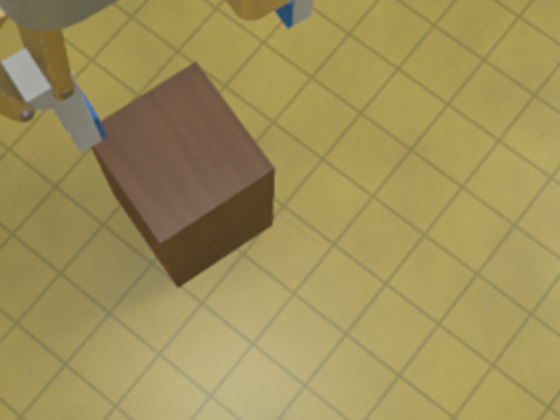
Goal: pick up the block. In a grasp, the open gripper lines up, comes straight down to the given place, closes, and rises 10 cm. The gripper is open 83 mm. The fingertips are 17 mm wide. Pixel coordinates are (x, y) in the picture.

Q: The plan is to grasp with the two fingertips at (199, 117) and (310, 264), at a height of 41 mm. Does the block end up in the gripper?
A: No.
